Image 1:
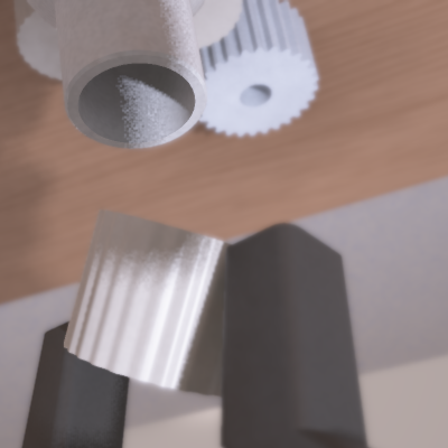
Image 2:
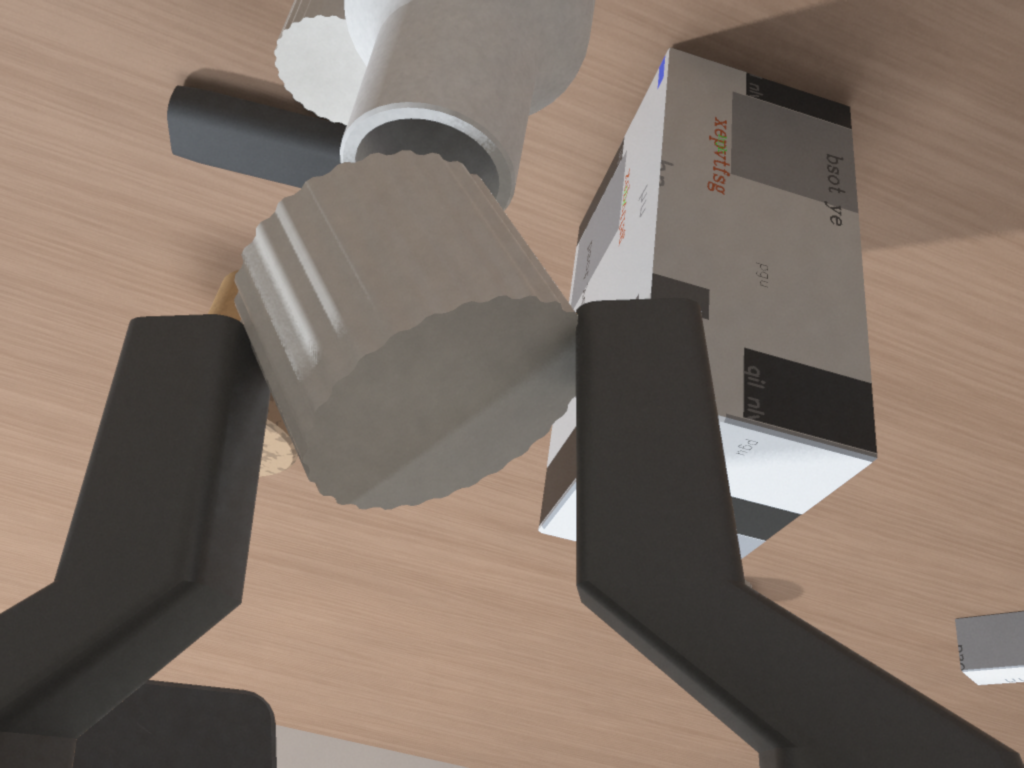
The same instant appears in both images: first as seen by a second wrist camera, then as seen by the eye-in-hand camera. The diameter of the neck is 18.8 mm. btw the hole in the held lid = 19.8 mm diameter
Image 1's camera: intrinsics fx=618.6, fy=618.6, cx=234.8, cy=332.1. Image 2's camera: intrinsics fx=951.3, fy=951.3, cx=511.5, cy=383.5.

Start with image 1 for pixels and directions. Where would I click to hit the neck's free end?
(137, 106)
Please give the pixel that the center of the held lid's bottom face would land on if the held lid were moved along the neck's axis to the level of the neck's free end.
(175, 123)
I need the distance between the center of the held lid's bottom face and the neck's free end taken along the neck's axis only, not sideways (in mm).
18.1 mm
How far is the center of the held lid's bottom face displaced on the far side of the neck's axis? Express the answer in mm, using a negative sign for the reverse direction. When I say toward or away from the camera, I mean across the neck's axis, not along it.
4.3
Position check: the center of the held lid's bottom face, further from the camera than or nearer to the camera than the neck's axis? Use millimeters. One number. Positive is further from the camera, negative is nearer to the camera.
4.3
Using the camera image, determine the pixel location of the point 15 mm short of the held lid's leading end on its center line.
(163, 348)
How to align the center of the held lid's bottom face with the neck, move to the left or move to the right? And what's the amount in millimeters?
Left, 4.7 mm
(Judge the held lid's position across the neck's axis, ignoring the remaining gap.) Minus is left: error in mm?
4.7 mm
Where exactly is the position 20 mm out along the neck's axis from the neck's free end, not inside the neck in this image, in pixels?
(157, 240)
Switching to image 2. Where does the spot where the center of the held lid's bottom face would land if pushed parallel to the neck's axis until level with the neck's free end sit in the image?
(412, 128)
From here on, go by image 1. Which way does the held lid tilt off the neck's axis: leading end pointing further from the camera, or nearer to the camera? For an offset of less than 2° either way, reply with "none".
Nearer
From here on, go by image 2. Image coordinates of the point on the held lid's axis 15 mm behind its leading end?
(441, 388)
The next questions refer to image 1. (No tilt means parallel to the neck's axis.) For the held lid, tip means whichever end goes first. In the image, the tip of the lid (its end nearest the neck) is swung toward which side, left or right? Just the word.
right
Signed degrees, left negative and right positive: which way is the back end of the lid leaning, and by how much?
-24°
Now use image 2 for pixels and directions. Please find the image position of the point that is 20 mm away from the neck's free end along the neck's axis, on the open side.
(387, 326)
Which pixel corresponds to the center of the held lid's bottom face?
(373, 267)
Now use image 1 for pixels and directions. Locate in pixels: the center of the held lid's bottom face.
(194, 238)
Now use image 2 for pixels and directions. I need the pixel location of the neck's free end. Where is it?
(427, 175)
